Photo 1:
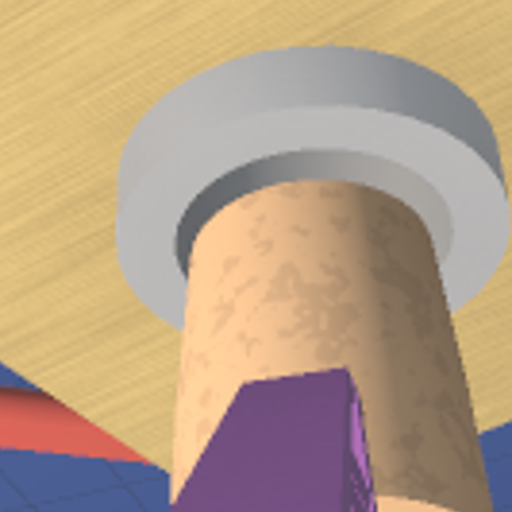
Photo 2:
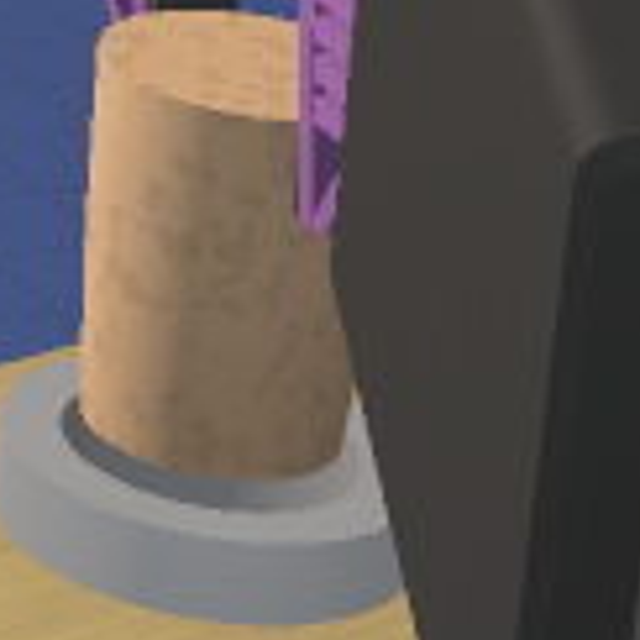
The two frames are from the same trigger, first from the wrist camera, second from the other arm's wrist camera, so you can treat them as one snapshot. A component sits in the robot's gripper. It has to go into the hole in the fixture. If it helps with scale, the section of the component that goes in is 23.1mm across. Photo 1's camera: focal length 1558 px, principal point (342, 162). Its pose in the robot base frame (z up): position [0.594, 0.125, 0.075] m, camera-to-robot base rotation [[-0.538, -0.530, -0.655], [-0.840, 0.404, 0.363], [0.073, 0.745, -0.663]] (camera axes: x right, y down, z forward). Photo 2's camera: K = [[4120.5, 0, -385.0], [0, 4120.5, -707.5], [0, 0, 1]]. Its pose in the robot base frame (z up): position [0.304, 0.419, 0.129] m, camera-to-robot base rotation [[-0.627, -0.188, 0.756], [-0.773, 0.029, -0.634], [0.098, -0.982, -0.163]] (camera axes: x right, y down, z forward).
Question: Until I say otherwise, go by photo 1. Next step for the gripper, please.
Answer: It's lined up and straight, so slide it straight in.
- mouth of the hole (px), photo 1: (314, 243)
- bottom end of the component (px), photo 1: (312, 260)
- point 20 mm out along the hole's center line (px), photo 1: (330, 445)
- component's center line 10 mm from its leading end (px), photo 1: (319, 357)
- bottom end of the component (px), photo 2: (210, 422)
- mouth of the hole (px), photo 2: (211, 442)
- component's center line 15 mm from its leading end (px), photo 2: (233, 242)
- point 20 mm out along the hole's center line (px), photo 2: (242, 203)
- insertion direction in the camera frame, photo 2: [-0.10, 0.98, 0.16]
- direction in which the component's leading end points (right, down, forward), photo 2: [-0.10, 0.98, 0.16]
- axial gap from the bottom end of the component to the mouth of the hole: 0.0018 m
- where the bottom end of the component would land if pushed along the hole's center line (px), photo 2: (207, 443)
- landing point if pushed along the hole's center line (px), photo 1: (311, 244)
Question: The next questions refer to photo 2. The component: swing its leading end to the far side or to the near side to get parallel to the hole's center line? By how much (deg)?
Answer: far side, 0.3°
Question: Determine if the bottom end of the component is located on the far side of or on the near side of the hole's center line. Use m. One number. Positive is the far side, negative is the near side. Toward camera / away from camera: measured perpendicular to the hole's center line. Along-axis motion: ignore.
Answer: -0.0002
